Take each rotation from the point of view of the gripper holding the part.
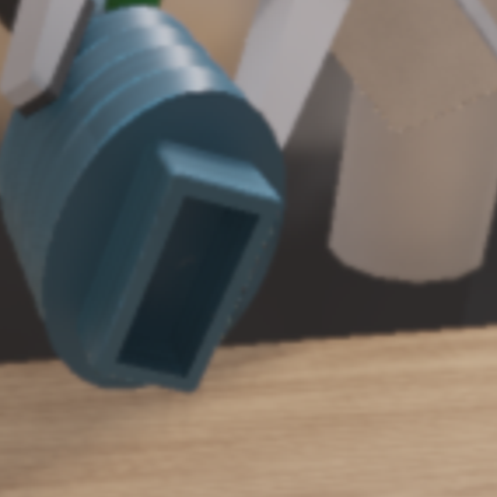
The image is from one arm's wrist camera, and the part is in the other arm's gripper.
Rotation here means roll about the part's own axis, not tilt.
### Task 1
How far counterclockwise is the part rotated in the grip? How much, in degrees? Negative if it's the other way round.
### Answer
-29
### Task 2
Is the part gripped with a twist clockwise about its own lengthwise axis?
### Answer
yes
